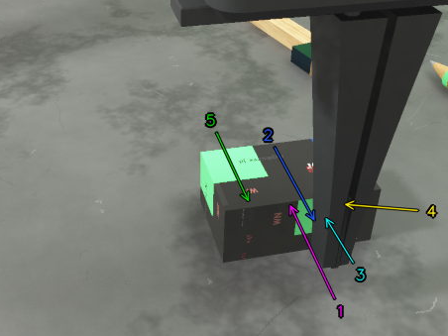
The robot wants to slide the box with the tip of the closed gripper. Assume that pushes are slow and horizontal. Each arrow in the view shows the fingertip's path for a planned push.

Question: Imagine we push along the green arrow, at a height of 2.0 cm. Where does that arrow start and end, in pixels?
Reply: From [216, 132] to [248, 200]

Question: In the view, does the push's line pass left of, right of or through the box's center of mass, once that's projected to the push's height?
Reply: Left of it

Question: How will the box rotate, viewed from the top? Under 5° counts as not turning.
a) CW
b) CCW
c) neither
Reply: b
